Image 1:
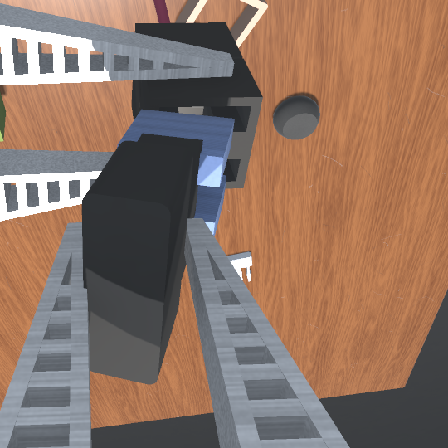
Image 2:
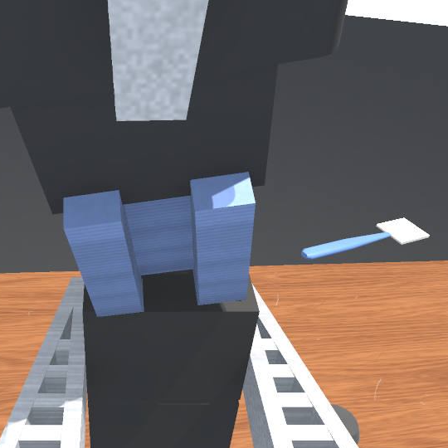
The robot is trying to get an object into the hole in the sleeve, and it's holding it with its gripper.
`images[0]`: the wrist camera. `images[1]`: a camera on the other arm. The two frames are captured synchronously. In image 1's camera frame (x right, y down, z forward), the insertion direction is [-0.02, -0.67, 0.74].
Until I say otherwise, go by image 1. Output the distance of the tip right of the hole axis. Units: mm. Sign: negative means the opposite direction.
-5

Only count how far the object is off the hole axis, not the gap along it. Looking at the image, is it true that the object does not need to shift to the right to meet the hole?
No

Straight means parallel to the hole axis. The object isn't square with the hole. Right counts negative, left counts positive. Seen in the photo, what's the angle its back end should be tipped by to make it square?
-15°

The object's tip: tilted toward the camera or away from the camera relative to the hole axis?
away

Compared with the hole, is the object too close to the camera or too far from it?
Too close

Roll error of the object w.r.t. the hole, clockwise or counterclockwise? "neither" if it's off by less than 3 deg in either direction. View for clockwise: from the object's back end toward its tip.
neither

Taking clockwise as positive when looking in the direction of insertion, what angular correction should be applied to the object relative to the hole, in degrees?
2°
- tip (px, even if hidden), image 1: (184, 155)
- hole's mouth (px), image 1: (199, 146)
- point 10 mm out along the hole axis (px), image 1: (205, 167)
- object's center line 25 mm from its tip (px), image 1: (165, 198)
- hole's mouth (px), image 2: (165, 257)
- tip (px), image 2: (164, 250)
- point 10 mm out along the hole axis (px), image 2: (168, 210)
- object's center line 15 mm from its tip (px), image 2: (156, 193)
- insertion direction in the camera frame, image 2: [0.01, 0.75, 0.66]
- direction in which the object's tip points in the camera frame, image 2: [0.15, 0.49, 0.86]
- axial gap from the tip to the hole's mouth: 5 mm
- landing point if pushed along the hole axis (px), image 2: (162, 275)
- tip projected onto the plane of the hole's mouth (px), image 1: (181, 144)
